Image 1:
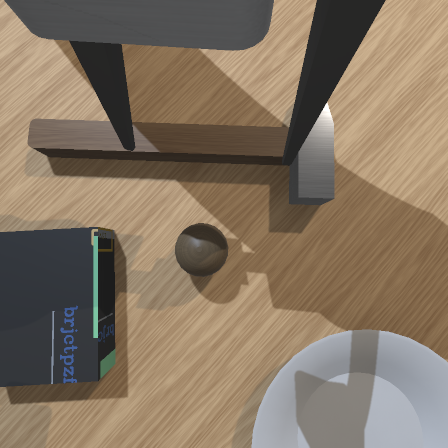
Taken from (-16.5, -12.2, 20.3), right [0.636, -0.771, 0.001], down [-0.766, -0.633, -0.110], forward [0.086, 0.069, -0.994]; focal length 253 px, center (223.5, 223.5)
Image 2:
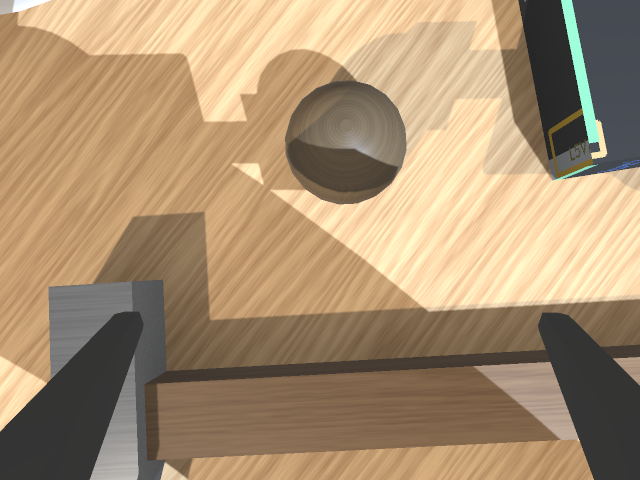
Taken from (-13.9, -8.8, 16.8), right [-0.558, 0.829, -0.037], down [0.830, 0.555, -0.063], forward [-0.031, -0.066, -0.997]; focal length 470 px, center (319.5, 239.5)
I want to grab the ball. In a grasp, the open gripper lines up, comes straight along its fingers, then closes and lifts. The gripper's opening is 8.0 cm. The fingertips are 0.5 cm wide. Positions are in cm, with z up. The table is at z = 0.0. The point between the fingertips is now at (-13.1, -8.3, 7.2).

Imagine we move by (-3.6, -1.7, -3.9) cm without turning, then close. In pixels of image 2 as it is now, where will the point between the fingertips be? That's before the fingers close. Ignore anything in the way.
(359, 167)

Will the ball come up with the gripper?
No.

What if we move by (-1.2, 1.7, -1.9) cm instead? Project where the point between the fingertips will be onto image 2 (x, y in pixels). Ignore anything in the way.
(423, 308)

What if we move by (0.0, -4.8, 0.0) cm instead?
(146, 188)
